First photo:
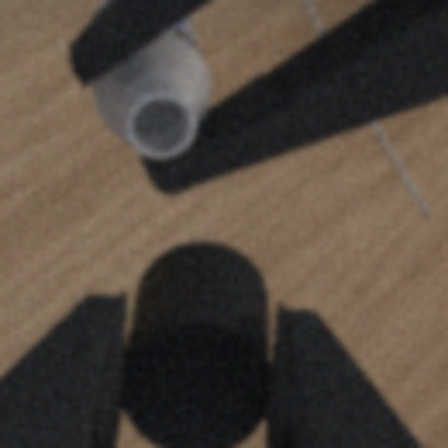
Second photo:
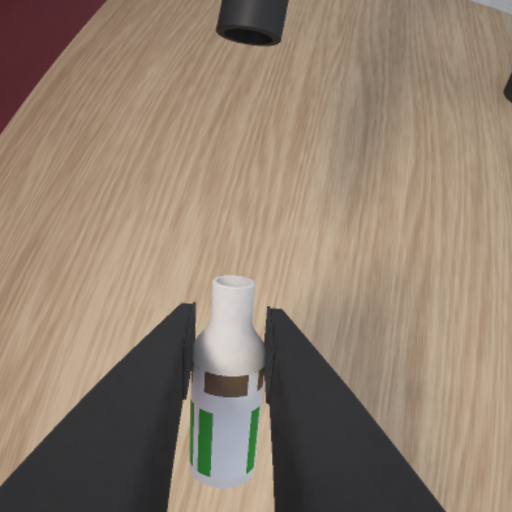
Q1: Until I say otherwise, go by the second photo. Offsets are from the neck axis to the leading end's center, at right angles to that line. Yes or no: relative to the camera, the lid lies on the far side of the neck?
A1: Yes
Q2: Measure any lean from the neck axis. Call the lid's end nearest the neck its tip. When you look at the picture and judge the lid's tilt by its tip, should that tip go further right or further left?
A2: The tip should go further right.
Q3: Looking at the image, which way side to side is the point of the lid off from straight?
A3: Left
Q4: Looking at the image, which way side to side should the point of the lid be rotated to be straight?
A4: Right
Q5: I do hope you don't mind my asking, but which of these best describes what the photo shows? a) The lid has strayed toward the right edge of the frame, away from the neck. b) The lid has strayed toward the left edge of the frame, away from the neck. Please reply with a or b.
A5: b
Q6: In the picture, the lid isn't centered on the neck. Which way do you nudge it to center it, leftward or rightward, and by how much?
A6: Rightward, 2 mm
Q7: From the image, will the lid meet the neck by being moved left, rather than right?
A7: No
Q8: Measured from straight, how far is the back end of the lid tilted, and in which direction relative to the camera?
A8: 6°, away from the camera
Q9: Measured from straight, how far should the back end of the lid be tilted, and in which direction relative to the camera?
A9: 6°, toward the camera
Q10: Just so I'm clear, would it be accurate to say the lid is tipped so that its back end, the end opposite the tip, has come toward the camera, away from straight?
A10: No
